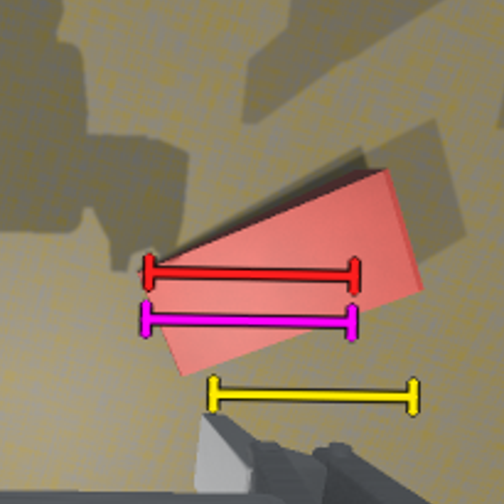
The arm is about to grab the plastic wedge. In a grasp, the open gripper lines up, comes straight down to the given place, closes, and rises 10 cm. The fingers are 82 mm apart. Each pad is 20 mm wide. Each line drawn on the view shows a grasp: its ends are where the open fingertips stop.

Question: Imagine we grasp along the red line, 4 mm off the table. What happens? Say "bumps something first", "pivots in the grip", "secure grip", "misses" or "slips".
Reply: bumps something first
